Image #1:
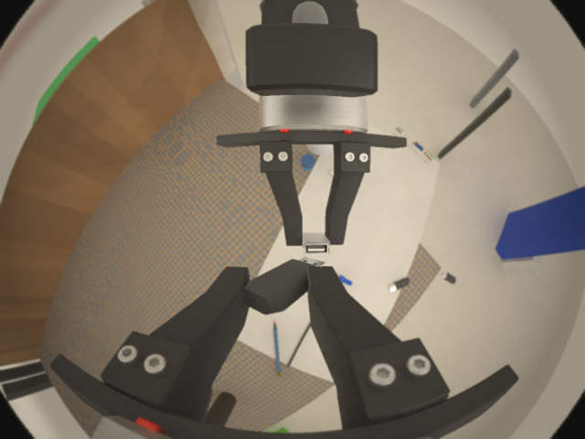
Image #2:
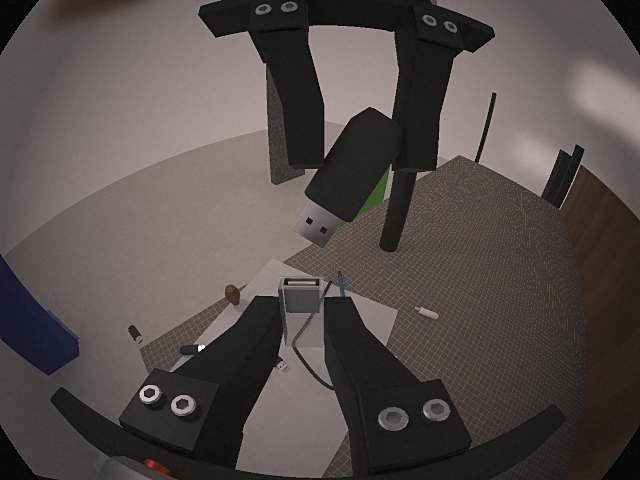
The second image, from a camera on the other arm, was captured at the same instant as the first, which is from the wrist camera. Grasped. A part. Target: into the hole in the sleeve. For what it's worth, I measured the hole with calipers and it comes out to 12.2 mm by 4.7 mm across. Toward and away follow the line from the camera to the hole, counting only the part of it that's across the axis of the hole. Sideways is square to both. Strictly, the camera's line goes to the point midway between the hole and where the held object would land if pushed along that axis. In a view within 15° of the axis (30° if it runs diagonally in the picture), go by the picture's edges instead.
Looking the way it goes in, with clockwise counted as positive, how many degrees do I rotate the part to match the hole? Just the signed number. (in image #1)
-7
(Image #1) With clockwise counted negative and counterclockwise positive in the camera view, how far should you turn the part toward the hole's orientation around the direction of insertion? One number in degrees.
+7°
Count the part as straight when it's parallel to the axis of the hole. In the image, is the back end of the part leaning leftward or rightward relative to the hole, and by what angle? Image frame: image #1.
Leftward, 30°
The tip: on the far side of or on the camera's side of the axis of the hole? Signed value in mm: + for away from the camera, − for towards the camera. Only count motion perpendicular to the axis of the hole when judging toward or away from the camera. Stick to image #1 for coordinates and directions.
2.7
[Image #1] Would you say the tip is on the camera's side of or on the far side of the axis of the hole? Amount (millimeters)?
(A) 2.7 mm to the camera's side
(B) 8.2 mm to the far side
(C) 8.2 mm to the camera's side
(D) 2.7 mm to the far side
D
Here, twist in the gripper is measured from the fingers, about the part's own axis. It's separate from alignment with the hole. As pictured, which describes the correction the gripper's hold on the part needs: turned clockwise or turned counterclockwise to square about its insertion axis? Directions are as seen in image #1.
It needs to be turned counterclockwise.
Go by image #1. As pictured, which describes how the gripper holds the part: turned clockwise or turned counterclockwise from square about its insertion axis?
It's held turned clockwise from square.
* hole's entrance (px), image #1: [316, 248]
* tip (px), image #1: [314, 263]
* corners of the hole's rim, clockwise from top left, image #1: [305, 244], [327, 244], [327, 252], [305, 252]
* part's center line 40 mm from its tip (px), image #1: [265, 296]
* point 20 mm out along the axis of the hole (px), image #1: [321, 259]
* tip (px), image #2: [308, 238]
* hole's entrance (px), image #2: [301, 282]
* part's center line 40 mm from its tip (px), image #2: [376, 132]
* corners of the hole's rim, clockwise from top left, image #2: [284, 278], [319, 278], [319, 286], [283, 285]
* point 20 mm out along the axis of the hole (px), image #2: [299, 226]
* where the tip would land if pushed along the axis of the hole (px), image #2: [309, 276]
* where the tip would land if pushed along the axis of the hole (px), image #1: [312, 255]
